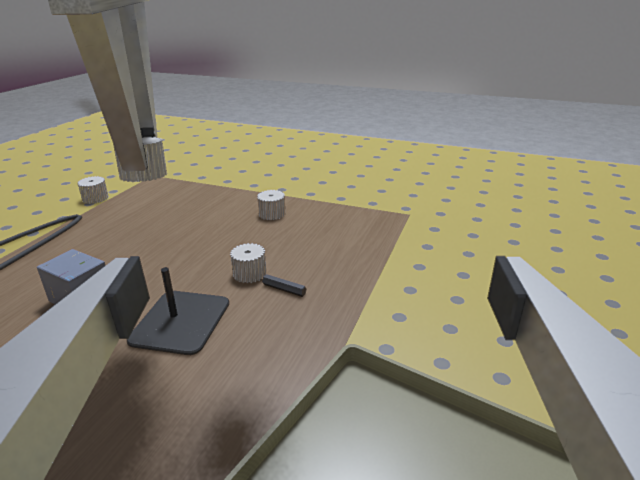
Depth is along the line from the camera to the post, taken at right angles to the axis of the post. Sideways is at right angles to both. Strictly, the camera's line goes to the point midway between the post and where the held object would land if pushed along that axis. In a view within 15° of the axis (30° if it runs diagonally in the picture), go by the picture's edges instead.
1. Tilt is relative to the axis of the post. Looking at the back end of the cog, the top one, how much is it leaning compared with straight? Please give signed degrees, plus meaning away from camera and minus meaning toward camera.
+6.7°

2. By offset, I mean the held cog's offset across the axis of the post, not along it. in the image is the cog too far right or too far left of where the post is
too far left
